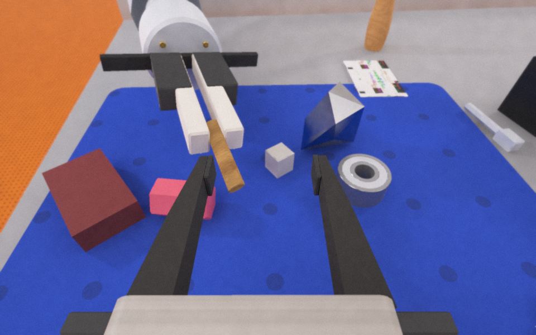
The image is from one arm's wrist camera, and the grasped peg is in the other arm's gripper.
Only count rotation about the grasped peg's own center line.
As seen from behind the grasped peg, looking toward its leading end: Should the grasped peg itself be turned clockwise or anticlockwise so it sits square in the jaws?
Anticlockwise

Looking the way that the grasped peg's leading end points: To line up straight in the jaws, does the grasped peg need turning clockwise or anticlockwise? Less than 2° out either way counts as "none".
Anticlockwise

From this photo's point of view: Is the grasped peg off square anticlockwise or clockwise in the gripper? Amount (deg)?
Anticlockwise, 27.1°

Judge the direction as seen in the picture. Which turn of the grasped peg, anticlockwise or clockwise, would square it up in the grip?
Clockwise
